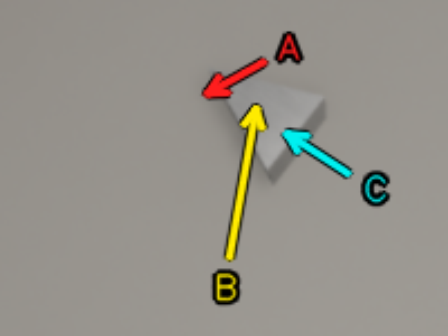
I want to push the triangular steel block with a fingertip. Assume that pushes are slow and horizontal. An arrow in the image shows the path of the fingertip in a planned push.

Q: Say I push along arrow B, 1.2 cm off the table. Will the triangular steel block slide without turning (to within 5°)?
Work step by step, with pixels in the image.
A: The push goes from (229, 257) to (256, 108).
In the image, it goes mostly up.
The center of mass is at (269, 121).
The push's line passes left of the center of mass.
Pushing up, left of the center of mass, turns it clockwise.
Answer: No.
